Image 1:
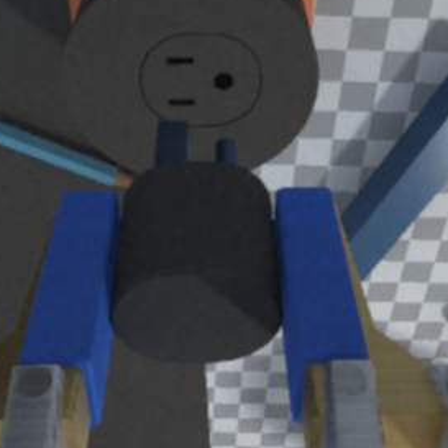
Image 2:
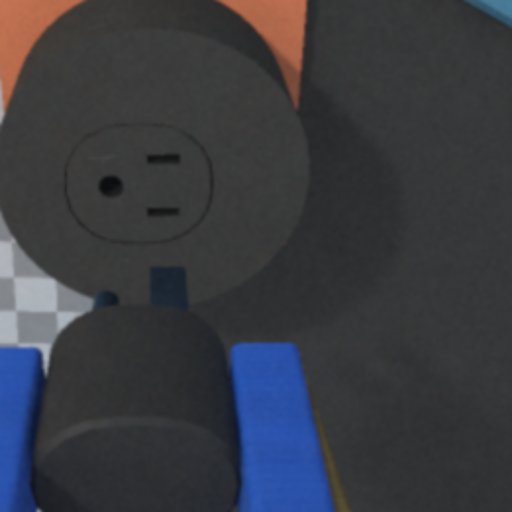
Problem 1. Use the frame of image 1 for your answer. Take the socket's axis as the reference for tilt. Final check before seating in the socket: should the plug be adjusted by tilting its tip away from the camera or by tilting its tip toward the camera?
It should be adjusted by tilting its tip 2° away from the camera.
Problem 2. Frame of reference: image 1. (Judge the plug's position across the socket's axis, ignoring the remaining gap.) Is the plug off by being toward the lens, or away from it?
Toward the lens, 5.1 mm.
